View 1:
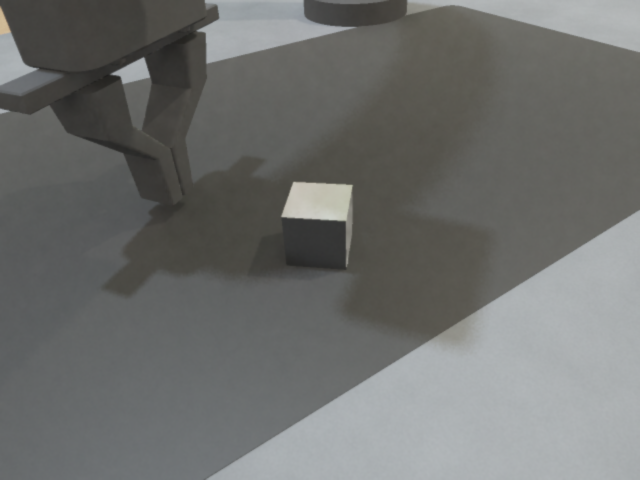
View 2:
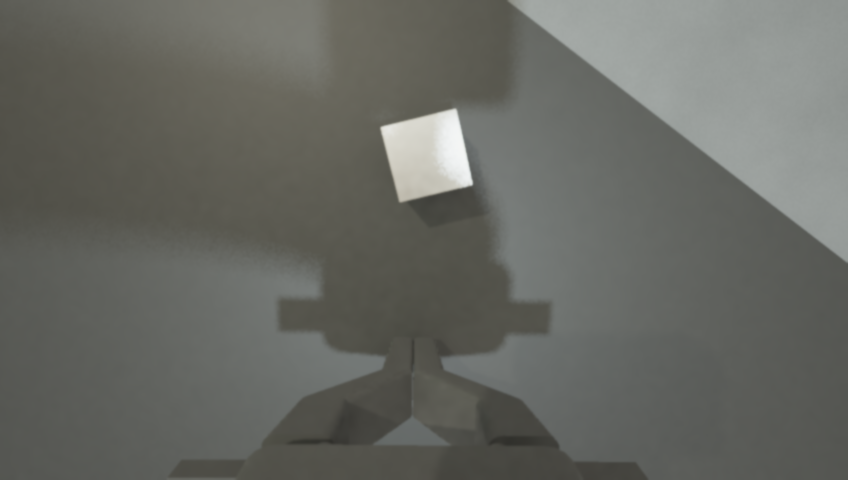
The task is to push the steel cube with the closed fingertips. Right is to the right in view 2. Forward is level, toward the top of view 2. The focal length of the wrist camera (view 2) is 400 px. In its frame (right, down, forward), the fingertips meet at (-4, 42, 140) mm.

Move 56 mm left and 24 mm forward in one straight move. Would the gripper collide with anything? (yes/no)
no
